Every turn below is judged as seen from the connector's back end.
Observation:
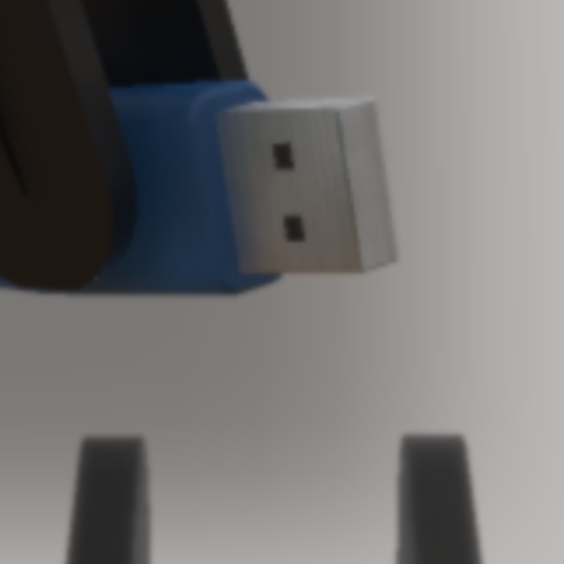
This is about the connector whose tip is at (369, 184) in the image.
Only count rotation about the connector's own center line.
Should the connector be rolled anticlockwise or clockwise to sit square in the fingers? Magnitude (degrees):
clockwise, 14.4°
